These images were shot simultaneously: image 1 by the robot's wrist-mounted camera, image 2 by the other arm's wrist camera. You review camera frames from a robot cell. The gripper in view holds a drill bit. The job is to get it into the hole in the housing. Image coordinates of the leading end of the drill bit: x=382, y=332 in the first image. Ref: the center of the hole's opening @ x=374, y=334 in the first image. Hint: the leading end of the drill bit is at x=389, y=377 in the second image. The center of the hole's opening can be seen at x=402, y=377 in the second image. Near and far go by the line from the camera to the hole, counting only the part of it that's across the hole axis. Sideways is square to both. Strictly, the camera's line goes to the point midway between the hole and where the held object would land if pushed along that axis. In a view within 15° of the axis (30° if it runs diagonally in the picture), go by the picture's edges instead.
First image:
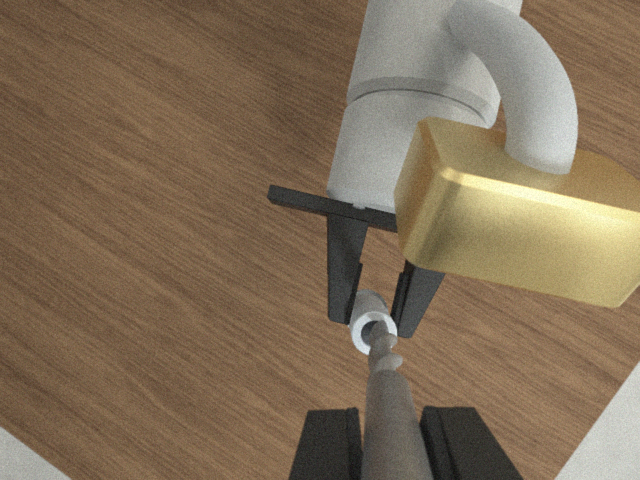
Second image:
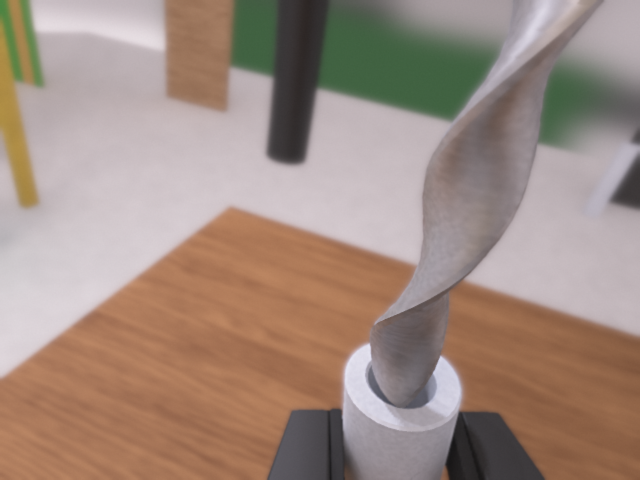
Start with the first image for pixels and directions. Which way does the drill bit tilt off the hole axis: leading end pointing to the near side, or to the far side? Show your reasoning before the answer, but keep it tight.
Leading end at x=382, y=332
50 mm back along its center line: x=386, y=374
If it were straight, that would be at x=414, y=400
The difference has a component of 32.0 px to the near side
At about 3.68 px/mm, that's 32.0 / 3.68 = 8.7 mm
Its tail end leans asin(8.7 / 50) = 10° that way, so its leading end points to the far side
Final answer: far side
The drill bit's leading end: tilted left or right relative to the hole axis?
right
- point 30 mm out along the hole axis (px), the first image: x=388, y=367
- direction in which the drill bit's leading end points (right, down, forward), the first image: [0.14, 0.01, 0.99]
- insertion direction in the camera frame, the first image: [-0.01, -0.11, 0.99]
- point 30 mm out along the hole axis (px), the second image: x=428, y=198
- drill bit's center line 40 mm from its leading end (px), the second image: x=506, y=106
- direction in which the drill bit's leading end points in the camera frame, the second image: [-0.17, 0.81, 0.56]
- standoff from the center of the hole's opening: 2.1 mm
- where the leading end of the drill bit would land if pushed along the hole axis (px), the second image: x=388, y=387
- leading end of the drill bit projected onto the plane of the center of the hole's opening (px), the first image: x=381, y=330
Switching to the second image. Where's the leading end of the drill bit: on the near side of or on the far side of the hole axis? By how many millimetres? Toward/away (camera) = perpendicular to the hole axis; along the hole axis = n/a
near side, 2.5 mm
